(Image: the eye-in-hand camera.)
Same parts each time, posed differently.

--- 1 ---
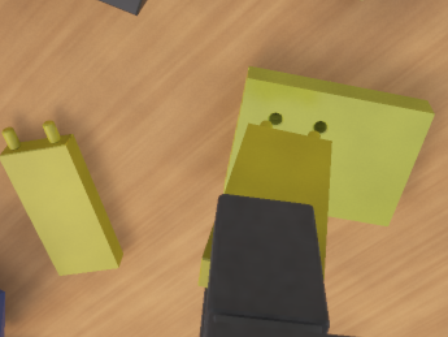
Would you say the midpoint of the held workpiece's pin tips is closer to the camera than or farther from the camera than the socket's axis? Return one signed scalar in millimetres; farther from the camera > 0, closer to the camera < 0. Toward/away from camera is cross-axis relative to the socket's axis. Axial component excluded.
-4
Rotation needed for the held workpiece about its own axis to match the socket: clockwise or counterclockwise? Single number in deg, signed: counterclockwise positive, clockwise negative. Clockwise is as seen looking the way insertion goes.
-2
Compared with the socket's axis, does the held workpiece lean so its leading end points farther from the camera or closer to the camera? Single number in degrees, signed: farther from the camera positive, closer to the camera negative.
+2
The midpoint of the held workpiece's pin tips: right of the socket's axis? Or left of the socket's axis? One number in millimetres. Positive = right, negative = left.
-3
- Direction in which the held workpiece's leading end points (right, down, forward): [0.15, -0.47, 0.87]

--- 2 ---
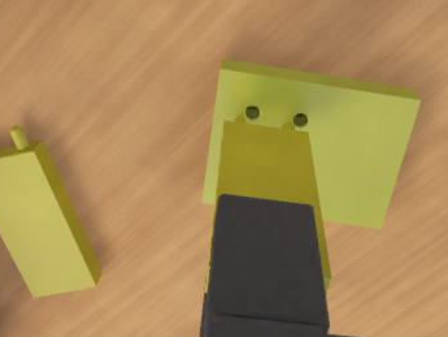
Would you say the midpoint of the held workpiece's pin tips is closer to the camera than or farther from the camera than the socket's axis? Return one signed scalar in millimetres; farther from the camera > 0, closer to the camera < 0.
+2
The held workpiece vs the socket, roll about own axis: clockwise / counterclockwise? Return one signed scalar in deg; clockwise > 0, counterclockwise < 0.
0
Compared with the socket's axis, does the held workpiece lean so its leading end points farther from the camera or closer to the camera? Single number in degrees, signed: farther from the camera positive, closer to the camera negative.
-5
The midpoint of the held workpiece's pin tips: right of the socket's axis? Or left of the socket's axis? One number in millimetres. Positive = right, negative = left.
-5
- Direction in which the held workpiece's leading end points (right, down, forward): [0.00, -0.50, 0.87]

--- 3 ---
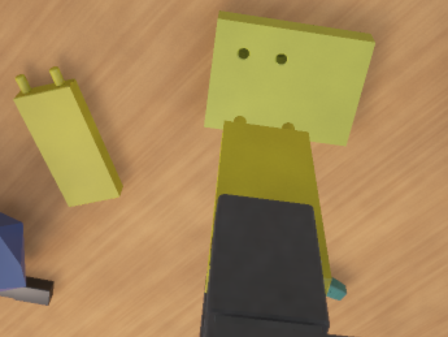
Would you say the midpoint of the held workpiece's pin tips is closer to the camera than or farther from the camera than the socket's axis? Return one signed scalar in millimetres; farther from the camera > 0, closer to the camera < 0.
0
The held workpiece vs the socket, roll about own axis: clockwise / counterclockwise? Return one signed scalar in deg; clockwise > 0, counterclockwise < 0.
0
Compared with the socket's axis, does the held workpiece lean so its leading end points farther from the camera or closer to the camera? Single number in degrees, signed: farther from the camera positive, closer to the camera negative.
0
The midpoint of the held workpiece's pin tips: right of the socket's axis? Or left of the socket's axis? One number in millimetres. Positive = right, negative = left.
0
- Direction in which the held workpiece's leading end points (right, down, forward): [0.00, -0.50, 0.87]
